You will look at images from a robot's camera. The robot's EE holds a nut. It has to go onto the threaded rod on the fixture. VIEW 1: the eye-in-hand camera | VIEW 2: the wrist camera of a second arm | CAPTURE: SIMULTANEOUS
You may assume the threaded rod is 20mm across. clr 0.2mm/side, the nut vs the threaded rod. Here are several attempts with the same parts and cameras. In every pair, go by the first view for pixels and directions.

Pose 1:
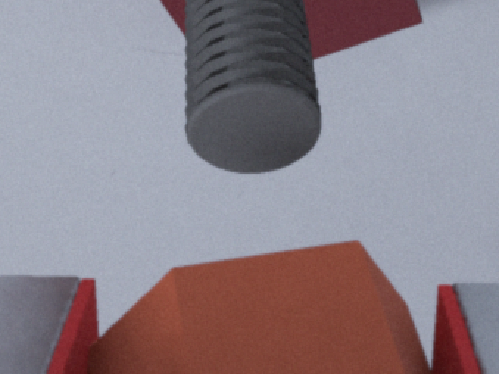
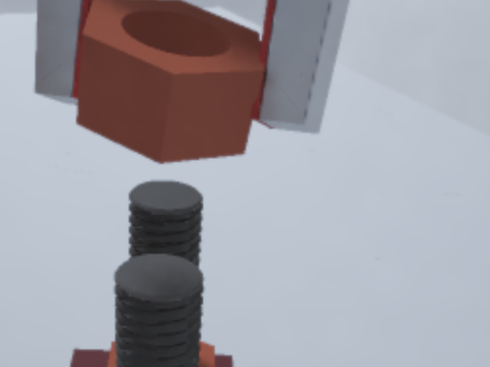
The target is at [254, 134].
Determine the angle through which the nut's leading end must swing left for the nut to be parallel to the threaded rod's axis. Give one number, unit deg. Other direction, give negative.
-9.0
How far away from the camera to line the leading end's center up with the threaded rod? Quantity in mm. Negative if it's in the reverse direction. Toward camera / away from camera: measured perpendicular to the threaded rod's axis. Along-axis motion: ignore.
5.9
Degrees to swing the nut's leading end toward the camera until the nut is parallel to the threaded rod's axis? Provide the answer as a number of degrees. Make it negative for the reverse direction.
-3.7
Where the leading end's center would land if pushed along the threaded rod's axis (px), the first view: [236, 108]

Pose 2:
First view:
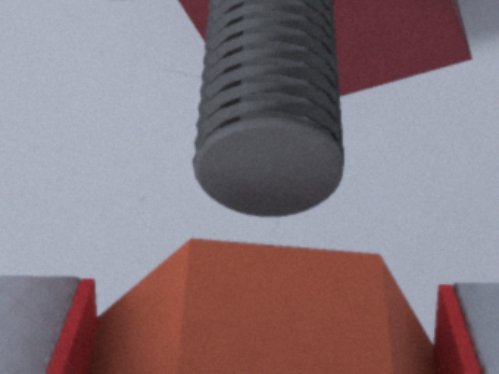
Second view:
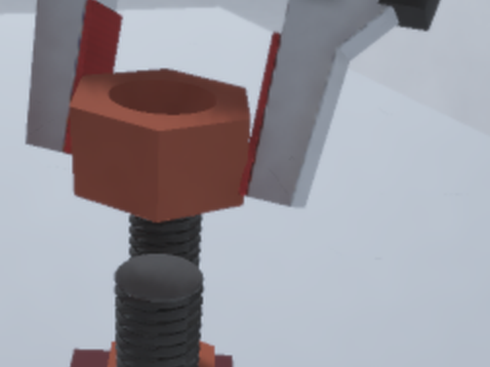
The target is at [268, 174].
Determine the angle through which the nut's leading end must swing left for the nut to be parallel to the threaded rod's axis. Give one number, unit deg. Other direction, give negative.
0.0
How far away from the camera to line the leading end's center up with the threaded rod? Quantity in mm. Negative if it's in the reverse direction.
0.0
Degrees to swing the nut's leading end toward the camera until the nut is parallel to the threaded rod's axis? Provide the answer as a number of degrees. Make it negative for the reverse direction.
0.0
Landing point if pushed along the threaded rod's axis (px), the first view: [268, 174]

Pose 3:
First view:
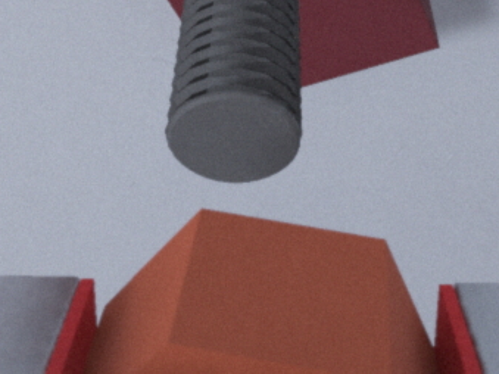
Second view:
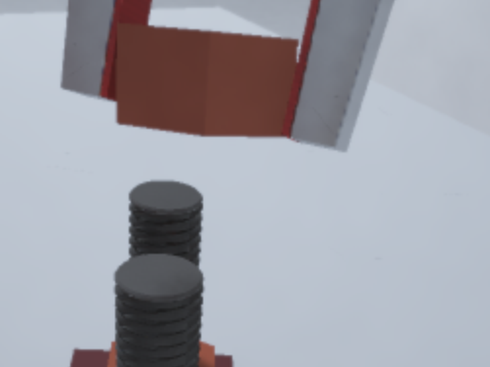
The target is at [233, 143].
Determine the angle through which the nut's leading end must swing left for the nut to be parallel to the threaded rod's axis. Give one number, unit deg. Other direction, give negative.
5.2
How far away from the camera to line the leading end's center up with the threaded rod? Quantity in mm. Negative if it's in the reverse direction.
6.2
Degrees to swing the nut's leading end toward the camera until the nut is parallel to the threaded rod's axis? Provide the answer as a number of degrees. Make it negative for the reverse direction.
12.4
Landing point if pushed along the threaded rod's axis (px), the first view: [274, 114]

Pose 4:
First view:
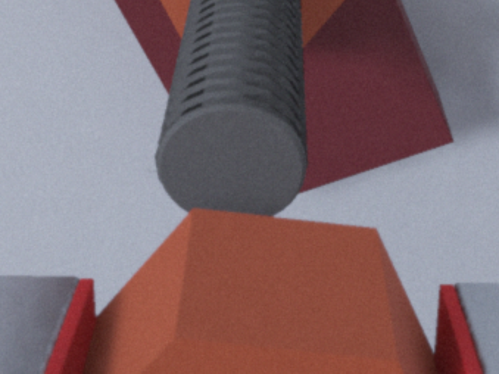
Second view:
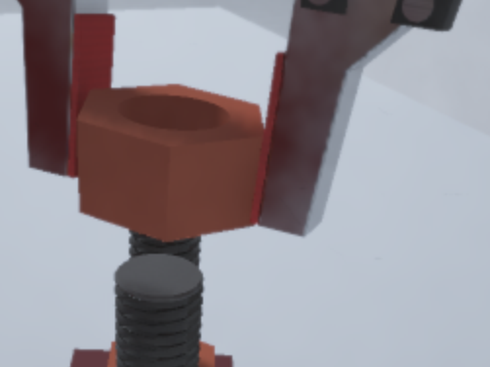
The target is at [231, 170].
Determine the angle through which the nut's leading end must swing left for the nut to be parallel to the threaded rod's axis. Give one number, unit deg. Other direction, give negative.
-0.1
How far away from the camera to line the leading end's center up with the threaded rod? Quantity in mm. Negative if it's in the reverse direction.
-5.7
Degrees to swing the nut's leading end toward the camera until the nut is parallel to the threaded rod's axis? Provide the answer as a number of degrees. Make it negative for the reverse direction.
1.8
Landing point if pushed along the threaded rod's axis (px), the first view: [268, 207]

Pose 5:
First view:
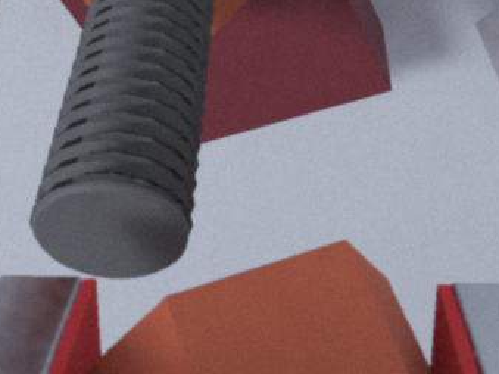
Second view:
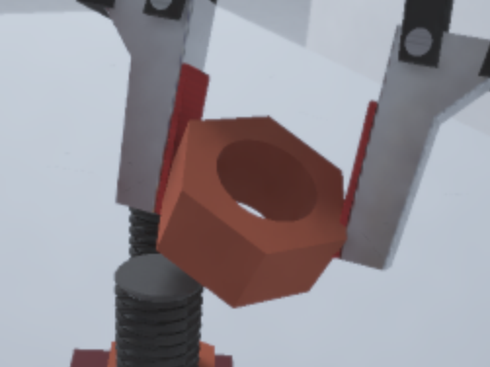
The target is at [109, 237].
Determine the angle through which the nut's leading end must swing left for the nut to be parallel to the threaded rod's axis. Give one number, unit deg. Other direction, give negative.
-23.6
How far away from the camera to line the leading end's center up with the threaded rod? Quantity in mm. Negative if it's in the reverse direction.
3.8
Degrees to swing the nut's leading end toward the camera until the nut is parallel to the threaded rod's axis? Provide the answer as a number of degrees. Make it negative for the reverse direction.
-9.5
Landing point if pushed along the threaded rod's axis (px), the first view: [242, 231]

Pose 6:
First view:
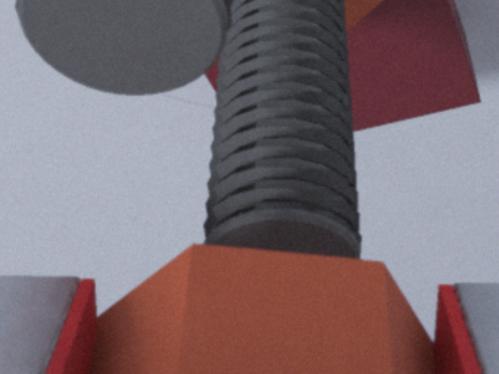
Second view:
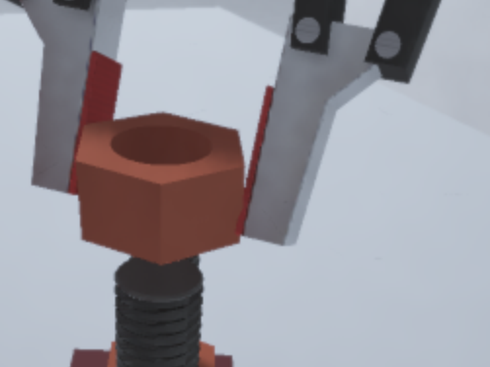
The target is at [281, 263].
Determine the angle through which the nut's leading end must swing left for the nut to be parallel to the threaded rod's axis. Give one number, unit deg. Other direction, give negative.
0.7
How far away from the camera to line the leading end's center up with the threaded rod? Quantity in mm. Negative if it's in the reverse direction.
4.0
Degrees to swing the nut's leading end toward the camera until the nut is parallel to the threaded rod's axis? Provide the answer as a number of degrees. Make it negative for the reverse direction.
-1.6
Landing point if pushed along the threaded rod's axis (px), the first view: [270, 244]
